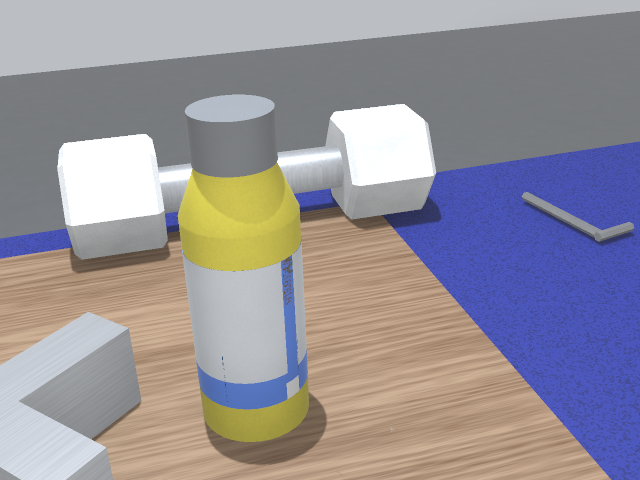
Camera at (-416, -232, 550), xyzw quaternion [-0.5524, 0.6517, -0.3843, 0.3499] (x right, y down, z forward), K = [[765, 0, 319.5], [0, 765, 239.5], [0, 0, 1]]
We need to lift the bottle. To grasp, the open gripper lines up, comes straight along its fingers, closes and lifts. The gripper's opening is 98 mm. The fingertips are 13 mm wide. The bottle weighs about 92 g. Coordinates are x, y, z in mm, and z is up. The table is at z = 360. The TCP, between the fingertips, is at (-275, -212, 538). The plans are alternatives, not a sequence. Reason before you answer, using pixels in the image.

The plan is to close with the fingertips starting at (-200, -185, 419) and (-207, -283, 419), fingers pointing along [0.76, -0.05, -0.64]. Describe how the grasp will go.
Open fingertips: (90, 311) and (393, 291)
Their height above the table: 59 mm
Way in: clear.
The fingers overlap it by 5 mm from their tips.
They meet a corner or a slope.
That's too steep for friction to hold.
Answer: It slips out as the fingers close.

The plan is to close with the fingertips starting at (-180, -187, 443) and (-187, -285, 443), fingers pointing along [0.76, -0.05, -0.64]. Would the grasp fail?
Open fingertips: (90, 218) and (384, 200)
Their height above the table: 83 mm
Way in: clear.
The fingers overlap it by 24 mm from their tips.
Width at the pads: 39 mm
Once gripped, the pads press on it head-on.
Weight: about 92 g
Center of mass: (245, 287)
The pads can hold that.
Answer: No

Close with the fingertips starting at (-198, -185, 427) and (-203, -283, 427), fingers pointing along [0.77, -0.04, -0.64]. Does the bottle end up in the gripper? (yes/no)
Open fingertips: (85, 287) and (390, 264)
Their height above the table: 67 mm
Way in: clear.
The fingers overlap it by 9 mm from their tips.
They meet a corner or a slope.
That's too steep for friction to hold.
Answer: no

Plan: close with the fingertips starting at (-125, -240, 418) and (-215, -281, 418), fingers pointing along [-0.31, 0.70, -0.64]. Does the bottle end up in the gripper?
Open fingertips: (247, 203) and (391, 307)
Their height above the table: 58 mm
Way in: clear.
Between the pads: nothing. They close 5 mm short of it.
Answer: No.

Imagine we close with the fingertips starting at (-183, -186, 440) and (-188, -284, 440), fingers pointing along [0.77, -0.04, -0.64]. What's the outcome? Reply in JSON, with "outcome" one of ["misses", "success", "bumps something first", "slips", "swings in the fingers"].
Open fingertips: (88, 228) and (384, 208)
Their height above the table: 80 mm
Way in: clear.
The fingers overlap it by 21 mm from their tips.
Width at the pads: 39 mm
Once gripped, the pads press on it head-on.
Weight: about 92 g
Center of mass: (245, 287)
The pads can hold that.
Answer: {"outcome": "success"}
